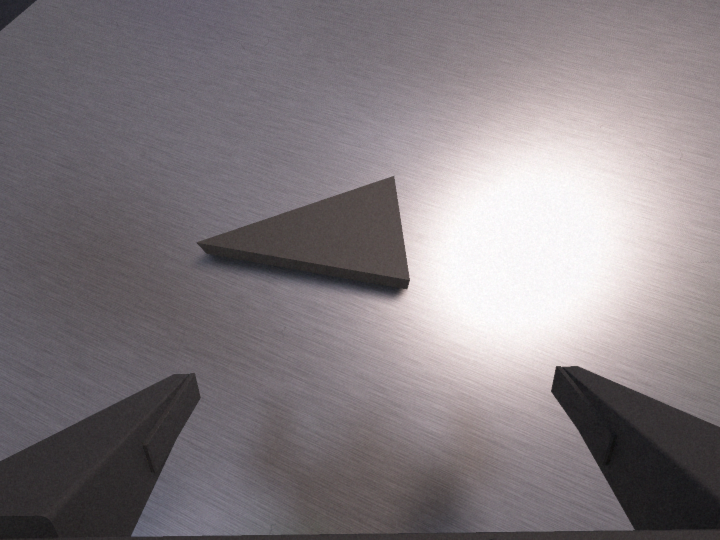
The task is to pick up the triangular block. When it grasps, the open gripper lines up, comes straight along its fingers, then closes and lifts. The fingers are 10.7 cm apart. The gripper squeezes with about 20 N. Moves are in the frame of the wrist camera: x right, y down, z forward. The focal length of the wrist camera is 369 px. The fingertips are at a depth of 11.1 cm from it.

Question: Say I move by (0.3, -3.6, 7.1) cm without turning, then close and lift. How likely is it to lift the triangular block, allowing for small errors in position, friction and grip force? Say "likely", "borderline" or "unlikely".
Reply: borderline

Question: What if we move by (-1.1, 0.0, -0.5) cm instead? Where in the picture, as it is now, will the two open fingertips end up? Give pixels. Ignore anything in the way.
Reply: (152, 390) and (522, 383)

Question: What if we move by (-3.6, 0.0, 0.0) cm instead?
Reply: (78, 385) and (431, 378)

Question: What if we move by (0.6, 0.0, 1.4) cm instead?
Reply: (234, 372) and (549, 366)
